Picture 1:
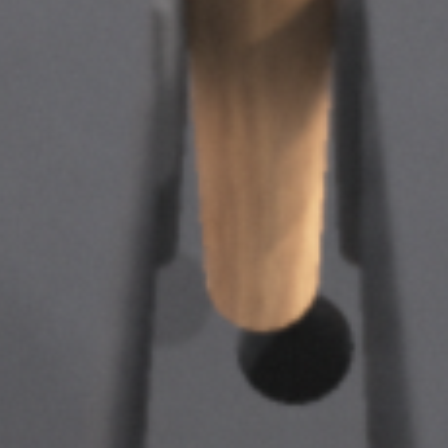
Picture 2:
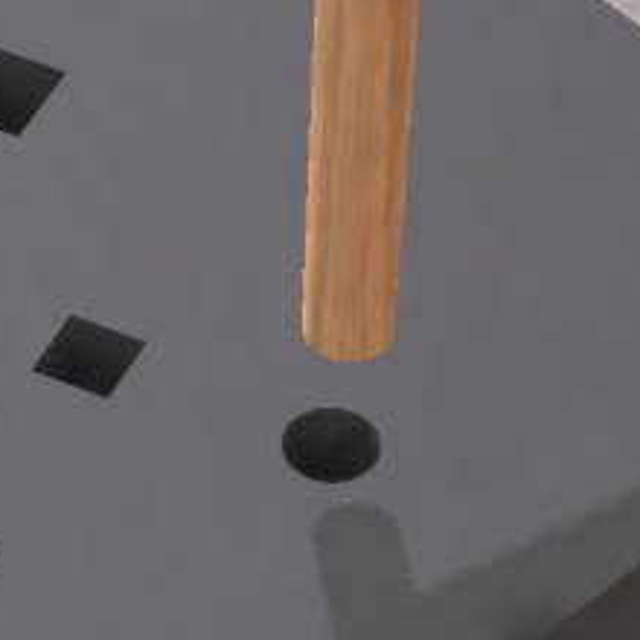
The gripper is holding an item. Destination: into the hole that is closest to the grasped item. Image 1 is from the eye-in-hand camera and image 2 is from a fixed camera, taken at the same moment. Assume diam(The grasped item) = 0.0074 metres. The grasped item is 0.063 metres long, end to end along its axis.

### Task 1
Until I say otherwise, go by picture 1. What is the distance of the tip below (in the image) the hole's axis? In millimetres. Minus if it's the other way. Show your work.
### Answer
Tip at (261, 279), hole at (294, 346)
Gap along the axis ≈ 16.1 mm
Pushed straight in, it lands at (262, 338)
Its miss has a component of 7.5 px up in the image
Scale that way ≈ 13.59 px/mm
Offset = 7.5 / 13.59 = 0.6 mm
Final answer: -0.6
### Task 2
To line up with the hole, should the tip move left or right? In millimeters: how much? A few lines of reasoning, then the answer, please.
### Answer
Tip at (261, 279), hole at (294, 346)
Gap along the axis ≈ 16.1 mm
Pushed straight in, it lands at (262, 338)
Its miss has a component of 32.5 px left
Scale that way ≈ 13.75 px/mm
Offset = 32.5 / 13.75 = 2.4 mm
Final answer: 2.4 mm right
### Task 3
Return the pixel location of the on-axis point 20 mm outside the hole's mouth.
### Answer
(297, 271)
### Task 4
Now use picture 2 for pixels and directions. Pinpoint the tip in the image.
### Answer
(348, 335)
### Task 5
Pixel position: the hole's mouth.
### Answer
(331, 445)
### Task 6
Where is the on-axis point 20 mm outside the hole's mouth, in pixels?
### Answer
(340, 280)
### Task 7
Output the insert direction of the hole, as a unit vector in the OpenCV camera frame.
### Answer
[-0.03, 0.59, 0.81]
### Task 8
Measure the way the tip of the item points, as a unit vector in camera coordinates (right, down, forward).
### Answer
[-0.03, 0.59, 0.81]
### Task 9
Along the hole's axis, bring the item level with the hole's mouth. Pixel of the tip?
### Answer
(340, 465)
